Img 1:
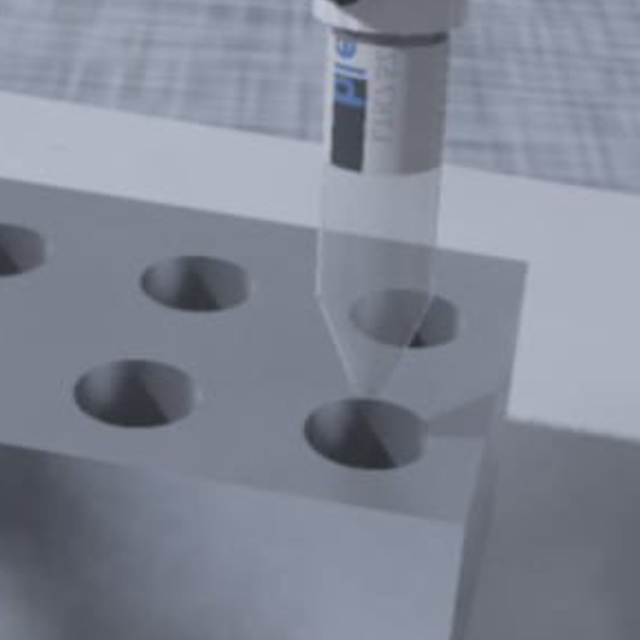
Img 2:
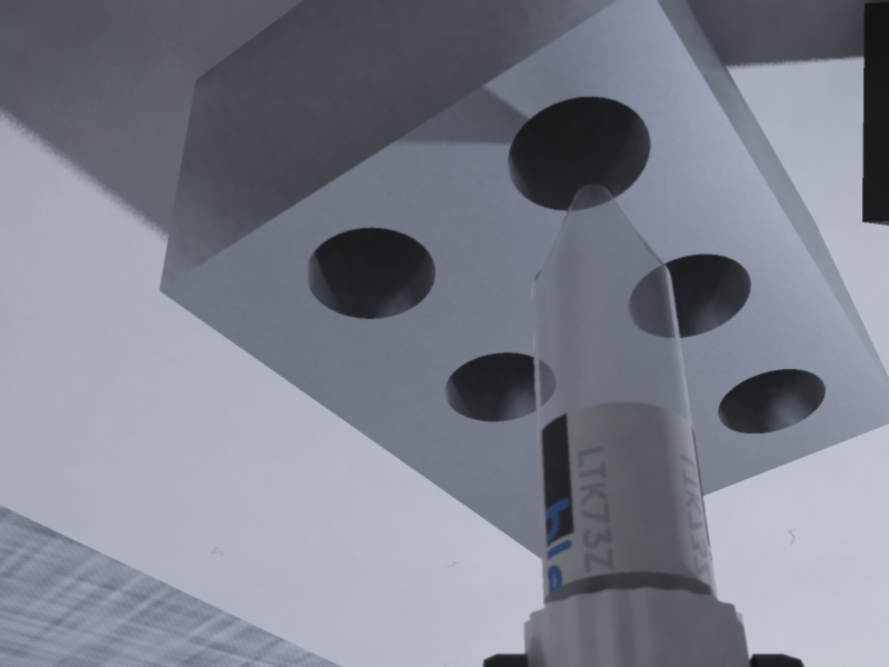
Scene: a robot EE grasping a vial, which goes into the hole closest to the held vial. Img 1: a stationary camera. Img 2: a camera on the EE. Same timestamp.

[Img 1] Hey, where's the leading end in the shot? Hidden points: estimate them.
(368, 390)
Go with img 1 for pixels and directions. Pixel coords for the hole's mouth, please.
(367, 433)
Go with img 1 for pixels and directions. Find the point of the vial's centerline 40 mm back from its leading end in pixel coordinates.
(387, 66)
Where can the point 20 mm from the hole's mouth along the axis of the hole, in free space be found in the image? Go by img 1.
(381, 291)
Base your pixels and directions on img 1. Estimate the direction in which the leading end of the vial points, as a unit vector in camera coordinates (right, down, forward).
[-0.05, 0.93, 0.37]
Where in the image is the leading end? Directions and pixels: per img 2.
(592, 195)
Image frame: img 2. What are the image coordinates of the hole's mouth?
(579, 156)
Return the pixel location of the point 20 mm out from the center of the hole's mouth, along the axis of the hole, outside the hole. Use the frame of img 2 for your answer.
(611, 287)
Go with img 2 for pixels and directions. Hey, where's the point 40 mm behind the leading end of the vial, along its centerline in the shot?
(625, 556)
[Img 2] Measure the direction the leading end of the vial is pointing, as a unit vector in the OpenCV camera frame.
[0.02, -0.83, 0.56]
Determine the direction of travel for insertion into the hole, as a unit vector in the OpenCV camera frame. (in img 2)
[-0.07, -0.75, 0.66]
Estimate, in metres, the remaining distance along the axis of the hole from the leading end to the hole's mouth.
0.006 m
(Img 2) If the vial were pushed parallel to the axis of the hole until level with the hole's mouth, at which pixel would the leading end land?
(582, 157)
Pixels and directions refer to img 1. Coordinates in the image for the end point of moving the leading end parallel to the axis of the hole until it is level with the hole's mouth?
(364, 433)
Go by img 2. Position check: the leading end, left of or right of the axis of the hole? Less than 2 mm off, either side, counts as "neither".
neither
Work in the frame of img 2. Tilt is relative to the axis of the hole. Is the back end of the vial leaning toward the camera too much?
No
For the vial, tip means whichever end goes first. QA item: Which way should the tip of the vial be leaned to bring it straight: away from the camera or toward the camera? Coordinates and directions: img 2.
The tip should be leaned 6° away from the camera.
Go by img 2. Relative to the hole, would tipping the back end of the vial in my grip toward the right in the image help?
Yes
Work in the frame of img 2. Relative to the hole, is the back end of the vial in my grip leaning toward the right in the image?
No
